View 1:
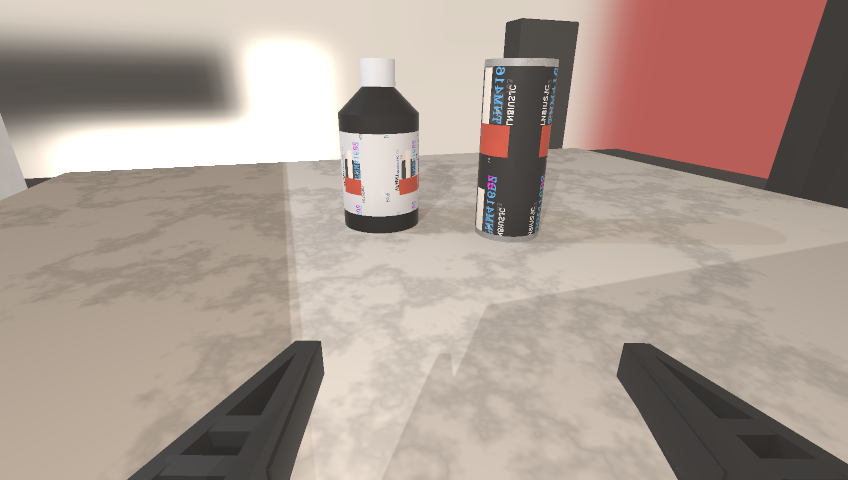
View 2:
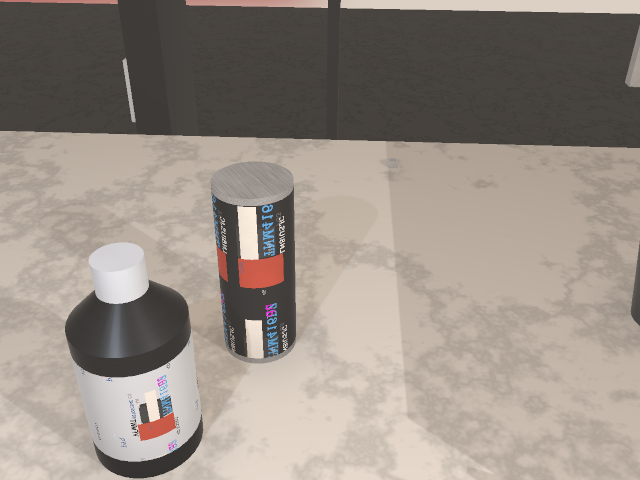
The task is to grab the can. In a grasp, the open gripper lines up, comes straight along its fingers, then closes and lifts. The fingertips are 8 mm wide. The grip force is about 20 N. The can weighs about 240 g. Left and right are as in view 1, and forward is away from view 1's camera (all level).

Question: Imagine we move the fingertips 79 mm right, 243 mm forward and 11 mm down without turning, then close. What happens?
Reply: A finger hits the can on the way in.
